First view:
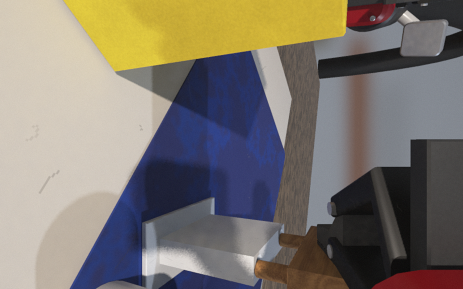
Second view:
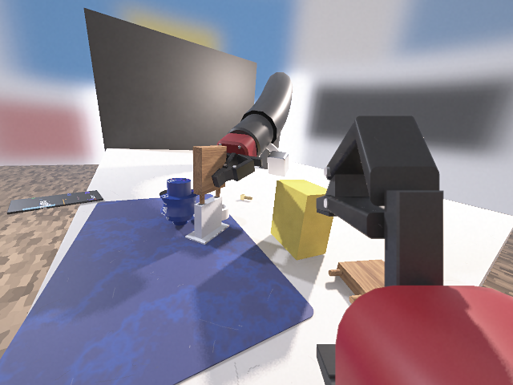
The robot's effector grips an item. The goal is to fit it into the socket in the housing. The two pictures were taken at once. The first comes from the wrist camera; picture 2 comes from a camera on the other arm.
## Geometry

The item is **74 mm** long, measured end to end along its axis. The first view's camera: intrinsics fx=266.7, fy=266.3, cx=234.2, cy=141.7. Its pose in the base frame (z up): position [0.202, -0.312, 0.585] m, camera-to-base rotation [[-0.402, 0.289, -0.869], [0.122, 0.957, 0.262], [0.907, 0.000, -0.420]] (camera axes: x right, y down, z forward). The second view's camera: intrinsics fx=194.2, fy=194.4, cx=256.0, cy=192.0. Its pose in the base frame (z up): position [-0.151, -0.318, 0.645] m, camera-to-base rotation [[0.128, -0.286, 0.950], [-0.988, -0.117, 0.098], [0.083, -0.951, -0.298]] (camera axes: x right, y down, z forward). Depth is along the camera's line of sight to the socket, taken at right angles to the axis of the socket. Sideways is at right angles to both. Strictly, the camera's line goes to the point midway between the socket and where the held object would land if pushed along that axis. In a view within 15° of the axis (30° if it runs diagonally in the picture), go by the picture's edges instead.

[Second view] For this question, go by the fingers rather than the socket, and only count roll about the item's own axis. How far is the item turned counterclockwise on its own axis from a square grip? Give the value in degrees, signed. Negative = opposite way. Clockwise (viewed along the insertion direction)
0.0
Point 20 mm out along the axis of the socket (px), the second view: (209, 186)
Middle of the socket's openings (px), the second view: (209, 200)
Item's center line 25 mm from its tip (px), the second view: (210, 182)
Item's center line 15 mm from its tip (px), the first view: (302, 257)
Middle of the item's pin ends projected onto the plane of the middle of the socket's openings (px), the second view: (210, 199)
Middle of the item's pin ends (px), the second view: (210, 199)
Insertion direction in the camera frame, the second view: [-0.08, 0.95, 0.30]
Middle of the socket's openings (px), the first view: (271, 249)
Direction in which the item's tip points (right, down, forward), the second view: [-0.08, 0.95, 0.30]
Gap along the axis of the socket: 0 mm
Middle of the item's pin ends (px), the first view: (270, 251)
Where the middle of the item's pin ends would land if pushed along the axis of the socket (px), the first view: (269, 251)
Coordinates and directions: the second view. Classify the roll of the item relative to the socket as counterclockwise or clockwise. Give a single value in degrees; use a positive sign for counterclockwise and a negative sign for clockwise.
0.0
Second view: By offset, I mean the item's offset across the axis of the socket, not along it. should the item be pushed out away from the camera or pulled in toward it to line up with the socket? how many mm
pulled in toward the camera, 2 mm
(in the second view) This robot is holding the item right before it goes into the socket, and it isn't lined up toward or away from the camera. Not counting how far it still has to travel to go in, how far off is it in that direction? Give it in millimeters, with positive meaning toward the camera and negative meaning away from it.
-2 mm
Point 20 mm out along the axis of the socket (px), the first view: (314, 257)
